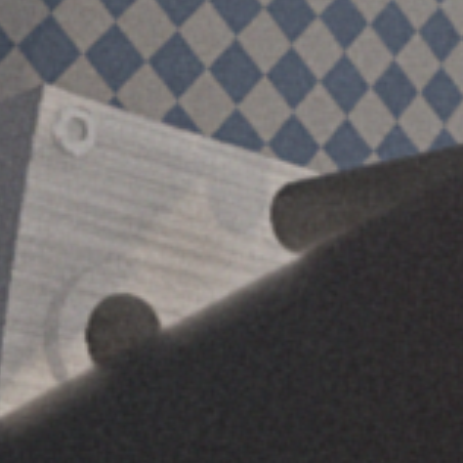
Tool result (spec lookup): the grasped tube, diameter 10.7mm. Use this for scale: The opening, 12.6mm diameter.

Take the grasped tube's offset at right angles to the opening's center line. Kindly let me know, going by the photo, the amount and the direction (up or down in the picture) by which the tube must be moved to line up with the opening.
Down, 13.8 mm

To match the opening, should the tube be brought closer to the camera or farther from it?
Closer

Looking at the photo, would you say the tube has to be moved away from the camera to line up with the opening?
No

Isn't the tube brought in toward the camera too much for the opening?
No
